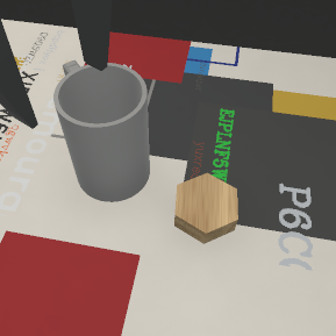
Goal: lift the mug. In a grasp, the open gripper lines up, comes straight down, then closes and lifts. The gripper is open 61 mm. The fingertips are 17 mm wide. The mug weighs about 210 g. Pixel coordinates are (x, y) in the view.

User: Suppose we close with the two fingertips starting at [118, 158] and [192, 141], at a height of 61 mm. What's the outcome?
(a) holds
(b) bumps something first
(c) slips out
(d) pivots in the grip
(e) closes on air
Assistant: b
